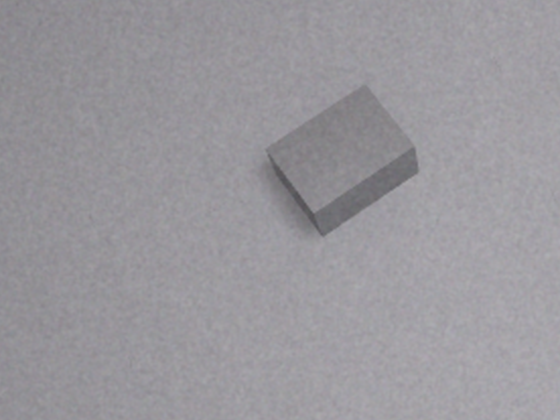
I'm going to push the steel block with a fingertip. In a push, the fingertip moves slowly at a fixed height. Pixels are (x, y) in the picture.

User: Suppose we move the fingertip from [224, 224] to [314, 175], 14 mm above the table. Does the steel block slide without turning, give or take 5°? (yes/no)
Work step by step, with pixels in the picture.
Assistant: In the picture, it goes mostly right.
The center of mass is at [343, 160].
The push's line passes through the center of mass.
Pushing right, through the center of mass, slides it with almost no turn.
Answer: yes
